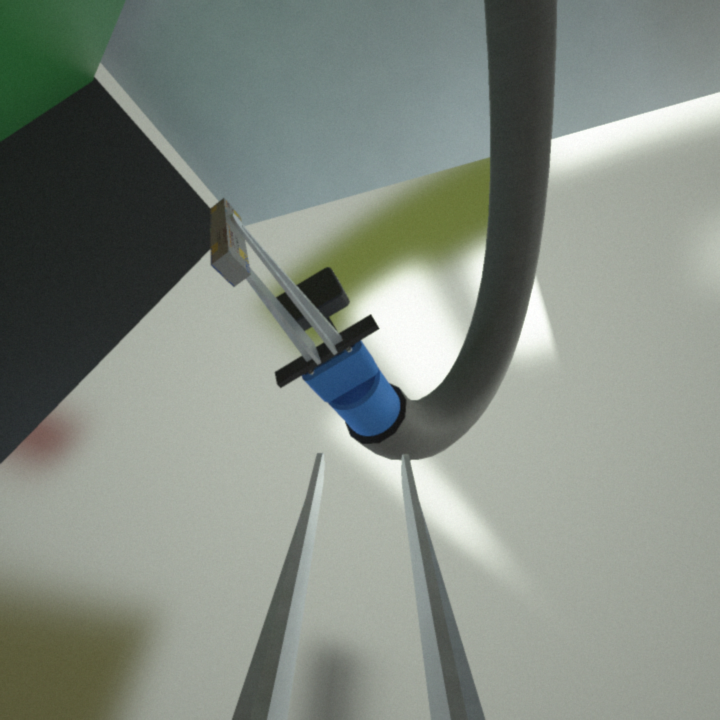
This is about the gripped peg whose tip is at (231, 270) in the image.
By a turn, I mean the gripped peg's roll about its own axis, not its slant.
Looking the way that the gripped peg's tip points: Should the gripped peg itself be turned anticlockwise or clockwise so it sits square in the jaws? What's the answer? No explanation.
anticlockwise
